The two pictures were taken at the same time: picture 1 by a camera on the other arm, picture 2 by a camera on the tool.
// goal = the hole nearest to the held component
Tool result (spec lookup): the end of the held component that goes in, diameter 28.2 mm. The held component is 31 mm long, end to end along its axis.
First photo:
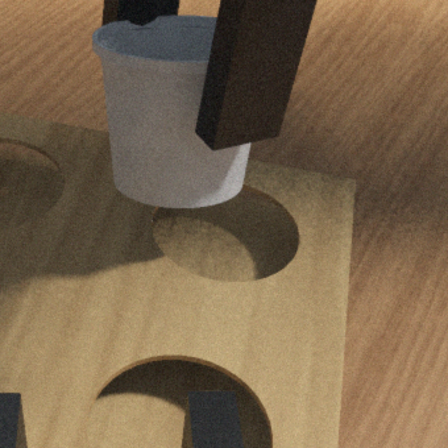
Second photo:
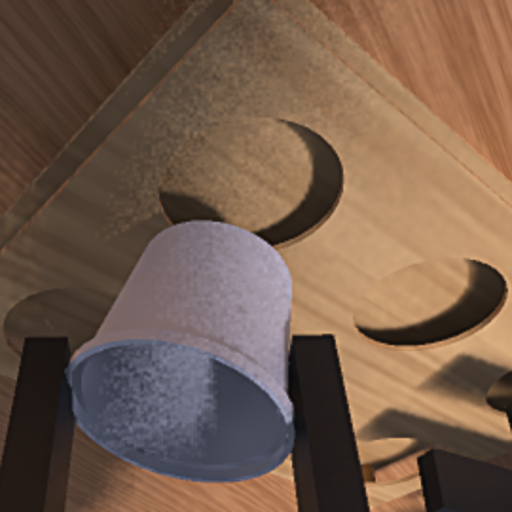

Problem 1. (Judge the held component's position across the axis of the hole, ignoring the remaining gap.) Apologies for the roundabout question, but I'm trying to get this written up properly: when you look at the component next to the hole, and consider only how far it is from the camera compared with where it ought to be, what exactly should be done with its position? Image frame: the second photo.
Move it closer to the camera
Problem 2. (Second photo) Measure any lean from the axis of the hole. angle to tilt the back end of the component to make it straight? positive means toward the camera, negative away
-6.2°
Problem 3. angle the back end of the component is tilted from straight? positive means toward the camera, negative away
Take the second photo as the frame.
+6.2°
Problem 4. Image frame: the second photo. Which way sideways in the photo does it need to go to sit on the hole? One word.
right
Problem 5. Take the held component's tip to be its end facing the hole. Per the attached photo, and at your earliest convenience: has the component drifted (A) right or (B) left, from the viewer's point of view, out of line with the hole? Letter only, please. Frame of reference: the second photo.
B
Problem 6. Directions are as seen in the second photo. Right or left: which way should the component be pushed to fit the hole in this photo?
It should be pushed to the right.
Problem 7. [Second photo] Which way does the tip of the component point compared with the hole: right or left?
Right
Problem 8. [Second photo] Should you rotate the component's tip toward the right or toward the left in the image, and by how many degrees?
Toward the left, 14.5°
